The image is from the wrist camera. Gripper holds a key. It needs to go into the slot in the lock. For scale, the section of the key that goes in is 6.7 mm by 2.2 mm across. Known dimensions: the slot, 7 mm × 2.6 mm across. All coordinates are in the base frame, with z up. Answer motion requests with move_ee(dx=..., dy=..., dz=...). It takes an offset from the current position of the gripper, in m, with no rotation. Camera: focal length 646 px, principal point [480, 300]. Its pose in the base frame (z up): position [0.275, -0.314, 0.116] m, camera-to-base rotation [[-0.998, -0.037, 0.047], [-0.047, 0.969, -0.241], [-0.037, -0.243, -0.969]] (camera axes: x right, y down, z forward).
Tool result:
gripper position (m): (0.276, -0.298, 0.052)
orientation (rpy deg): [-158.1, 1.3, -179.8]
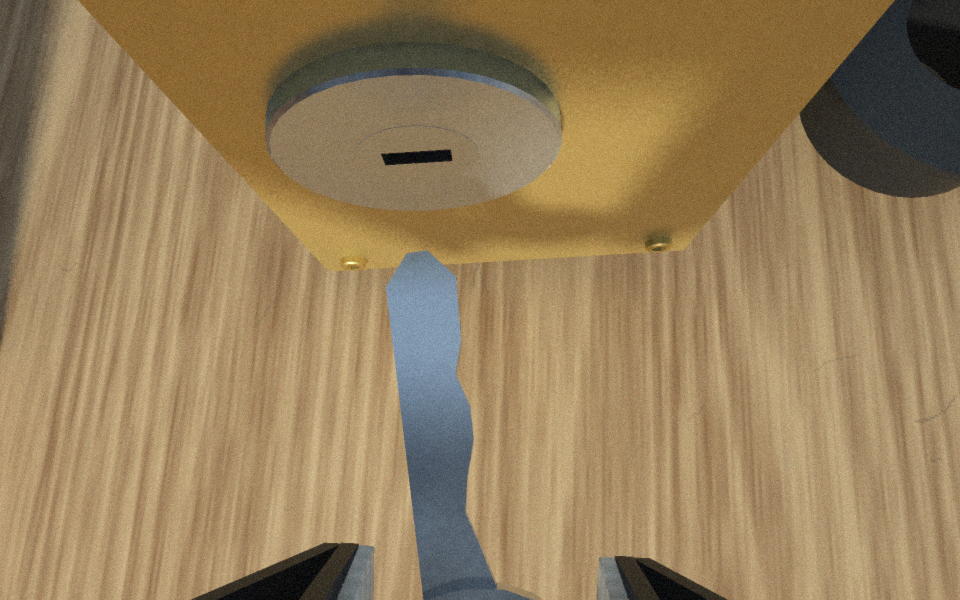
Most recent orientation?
[-158.1, 1.3, -179.8]
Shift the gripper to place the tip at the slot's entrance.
move_ee(dx=0.001, dy=-0.011, dz=-0.001)
